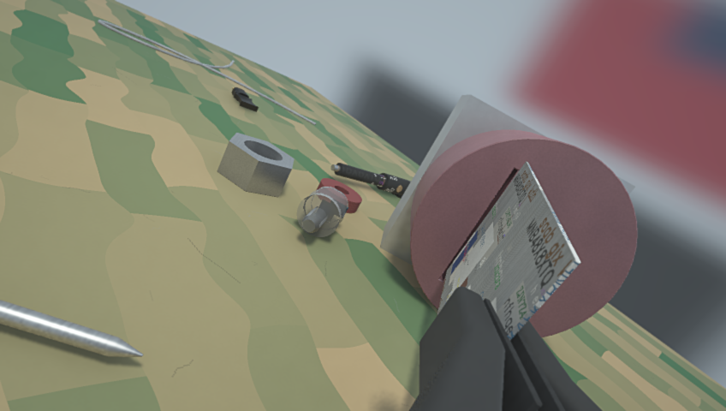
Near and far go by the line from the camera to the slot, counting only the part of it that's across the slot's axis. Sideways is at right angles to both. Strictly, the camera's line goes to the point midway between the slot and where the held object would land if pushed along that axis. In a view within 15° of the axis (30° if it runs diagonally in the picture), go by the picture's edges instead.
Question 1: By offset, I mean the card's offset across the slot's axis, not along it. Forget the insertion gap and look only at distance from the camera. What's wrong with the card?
Too close to the camera.
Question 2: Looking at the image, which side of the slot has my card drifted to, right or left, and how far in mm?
Right, 4.1 mm
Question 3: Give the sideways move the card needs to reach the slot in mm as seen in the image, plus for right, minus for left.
-4.1 mm
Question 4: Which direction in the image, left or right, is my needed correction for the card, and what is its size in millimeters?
Left, 4.1 mm
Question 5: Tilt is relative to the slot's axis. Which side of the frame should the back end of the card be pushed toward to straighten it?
Right
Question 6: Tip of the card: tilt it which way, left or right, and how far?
10° to the left
